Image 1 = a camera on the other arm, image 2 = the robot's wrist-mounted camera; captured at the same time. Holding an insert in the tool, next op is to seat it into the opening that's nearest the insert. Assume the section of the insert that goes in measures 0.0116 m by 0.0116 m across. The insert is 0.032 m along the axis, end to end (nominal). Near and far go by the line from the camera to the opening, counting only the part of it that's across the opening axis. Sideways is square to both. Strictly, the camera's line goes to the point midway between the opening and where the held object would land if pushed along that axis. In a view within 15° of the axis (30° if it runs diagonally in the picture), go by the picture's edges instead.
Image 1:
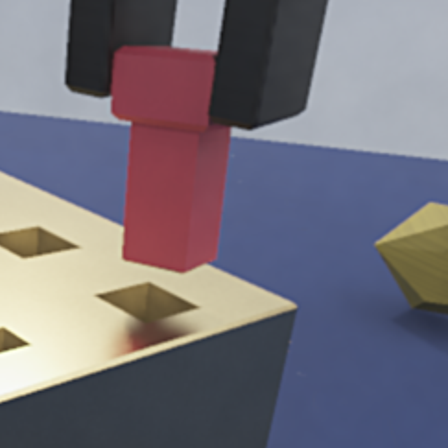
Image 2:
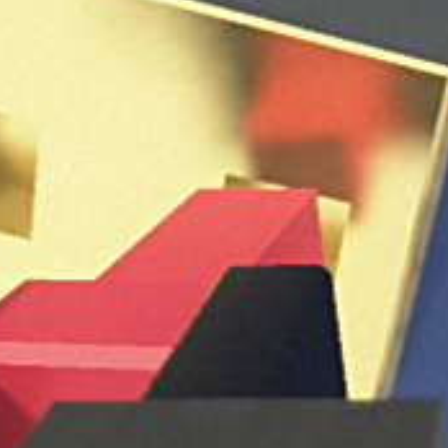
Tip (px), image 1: (169, 260)
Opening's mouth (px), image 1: (147, 301)
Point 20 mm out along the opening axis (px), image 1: (162, 181)
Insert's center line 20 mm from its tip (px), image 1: (181, 135)
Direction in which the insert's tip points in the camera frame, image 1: [-0.06, 0.90, 0.43]
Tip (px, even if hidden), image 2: (265, 243)
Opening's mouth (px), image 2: (278, 243)
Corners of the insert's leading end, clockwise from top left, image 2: (204, 190), (314, 191), (326, 294), (220, 292)
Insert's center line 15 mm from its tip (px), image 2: (196, 324)
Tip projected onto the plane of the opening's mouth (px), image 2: (285, 211)
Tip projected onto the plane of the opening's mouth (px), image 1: (164, 297)
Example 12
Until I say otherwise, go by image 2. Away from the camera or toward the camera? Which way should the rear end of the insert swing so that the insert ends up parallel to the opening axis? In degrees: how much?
0°
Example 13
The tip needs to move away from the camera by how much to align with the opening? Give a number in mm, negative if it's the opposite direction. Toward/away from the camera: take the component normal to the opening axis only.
+3.7
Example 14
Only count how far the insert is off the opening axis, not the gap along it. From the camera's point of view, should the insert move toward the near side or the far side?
Toward the far side.
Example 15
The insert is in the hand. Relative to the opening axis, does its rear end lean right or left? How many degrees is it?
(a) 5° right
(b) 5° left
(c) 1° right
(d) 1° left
b
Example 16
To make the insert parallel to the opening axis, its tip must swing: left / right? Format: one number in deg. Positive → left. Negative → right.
+5
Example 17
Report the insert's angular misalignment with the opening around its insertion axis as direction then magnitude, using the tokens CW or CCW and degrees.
CCW 17
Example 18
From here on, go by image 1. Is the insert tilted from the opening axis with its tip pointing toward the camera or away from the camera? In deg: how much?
Toward, 5°
